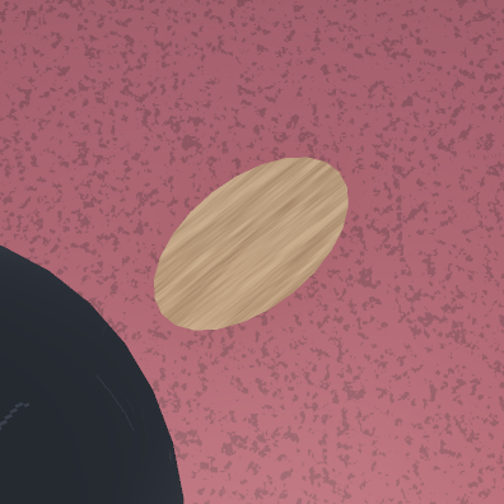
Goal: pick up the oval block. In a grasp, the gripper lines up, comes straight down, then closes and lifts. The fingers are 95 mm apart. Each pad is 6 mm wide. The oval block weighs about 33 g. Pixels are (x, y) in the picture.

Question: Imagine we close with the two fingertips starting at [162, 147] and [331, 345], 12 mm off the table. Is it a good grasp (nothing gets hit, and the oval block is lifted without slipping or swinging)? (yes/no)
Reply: yes
